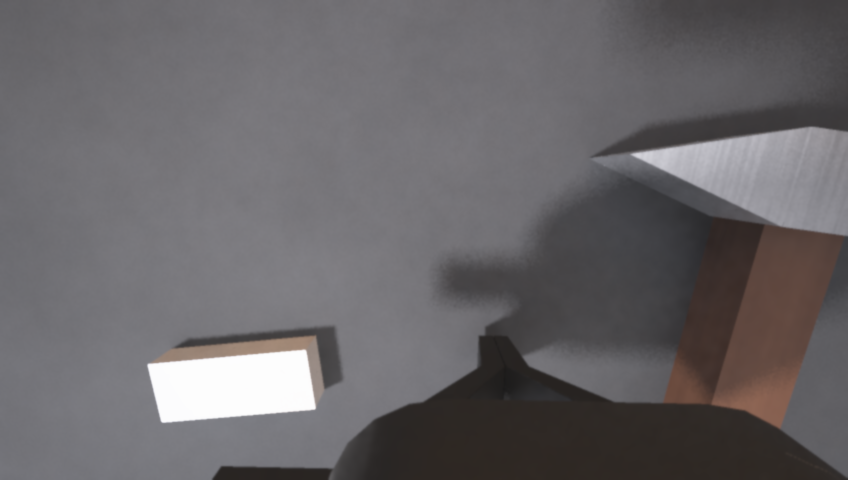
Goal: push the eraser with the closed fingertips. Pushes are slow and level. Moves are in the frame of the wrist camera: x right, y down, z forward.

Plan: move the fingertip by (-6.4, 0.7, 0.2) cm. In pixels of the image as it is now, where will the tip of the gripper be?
(308, 370)

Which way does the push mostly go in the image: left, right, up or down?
left

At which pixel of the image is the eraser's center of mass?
(240, 377)

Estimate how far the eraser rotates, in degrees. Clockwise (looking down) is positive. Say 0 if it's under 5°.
0
